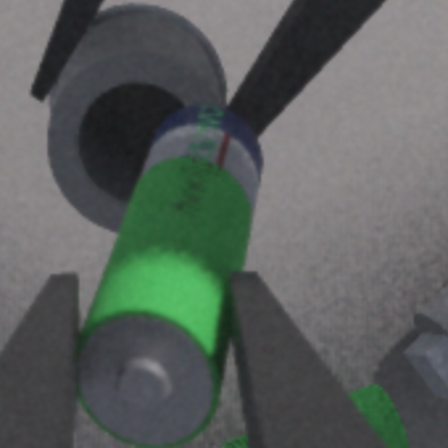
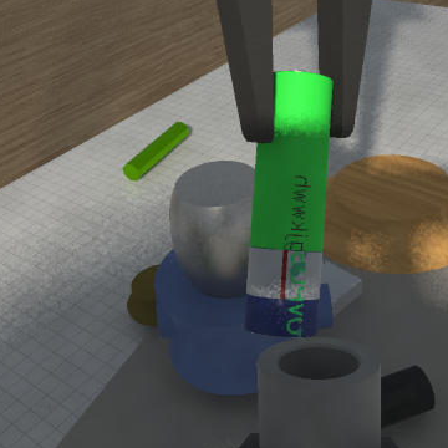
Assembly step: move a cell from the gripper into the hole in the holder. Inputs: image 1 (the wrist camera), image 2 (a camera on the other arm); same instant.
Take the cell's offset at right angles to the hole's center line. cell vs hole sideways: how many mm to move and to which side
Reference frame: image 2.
7.4 mm, right
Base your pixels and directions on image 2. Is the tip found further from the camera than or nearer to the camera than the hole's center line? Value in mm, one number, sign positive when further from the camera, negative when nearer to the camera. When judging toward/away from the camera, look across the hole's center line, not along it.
-5.0
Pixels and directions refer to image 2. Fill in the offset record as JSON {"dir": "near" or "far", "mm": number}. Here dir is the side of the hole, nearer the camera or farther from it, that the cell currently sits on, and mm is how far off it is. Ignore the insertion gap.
{"dir": "near", "mm": 5.0}
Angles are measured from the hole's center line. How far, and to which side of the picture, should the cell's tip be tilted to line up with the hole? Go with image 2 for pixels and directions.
5° to the right
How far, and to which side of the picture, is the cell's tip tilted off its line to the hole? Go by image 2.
5° to the left
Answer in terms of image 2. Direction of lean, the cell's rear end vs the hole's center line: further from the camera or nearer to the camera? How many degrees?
12° further
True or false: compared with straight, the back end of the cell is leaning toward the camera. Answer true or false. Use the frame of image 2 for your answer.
false
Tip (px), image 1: (207, 156)
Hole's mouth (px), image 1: (138, 144)
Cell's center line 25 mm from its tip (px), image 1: (180, 251)
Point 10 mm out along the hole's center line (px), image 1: (138, 166)
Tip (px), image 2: (280, 331)
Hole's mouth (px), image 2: (318, 360)
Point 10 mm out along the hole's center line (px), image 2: (317, 313)
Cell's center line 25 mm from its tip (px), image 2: (289, 203)
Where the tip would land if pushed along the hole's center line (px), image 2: (281, 371)
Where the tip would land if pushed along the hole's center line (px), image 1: (204, 138)
